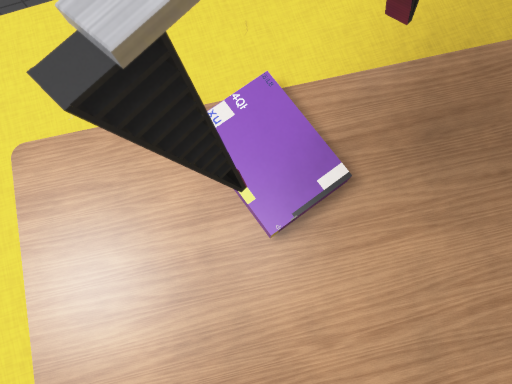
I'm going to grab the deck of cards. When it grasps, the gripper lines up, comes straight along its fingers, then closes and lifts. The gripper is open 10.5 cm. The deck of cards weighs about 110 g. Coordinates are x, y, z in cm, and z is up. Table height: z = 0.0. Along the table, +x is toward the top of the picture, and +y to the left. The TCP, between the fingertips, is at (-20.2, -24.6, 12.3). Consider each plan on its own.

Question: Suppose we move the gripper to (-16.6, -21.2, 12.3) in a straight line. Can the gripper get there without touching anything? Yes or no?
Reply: Yes

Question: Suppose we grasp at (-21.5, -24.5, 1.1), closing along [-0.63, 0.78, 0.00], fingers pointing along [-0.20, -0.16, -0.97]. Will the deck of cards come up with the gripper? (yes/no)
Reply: yes

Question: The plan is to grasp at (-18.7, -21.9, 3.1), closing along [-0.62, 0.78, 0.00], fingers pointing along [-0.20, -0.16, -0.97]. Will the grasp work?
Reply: No

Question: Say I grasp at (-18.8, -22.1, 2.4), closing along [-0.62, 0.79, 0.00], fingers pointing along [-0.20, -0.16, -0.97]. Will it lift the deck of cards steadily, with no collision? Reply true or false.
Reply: false

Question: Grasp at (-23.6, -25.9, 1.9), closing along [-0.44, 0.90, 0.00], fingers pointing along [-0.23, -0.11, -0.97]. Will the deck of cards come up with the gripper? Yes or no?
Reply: No

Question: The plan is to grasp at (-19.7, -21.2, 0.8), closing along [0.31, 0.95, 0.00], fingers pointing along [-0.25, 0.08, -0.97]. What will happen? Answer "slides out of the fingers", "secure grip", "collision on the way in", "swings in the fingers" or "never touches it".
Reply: collision on the way in

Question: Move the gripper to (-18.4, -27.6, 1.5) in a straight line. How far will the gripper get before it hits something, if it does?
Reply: About 10.7 cm

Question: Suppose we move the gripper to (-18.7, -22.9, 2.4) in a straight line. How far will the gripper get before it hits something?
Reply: All the way
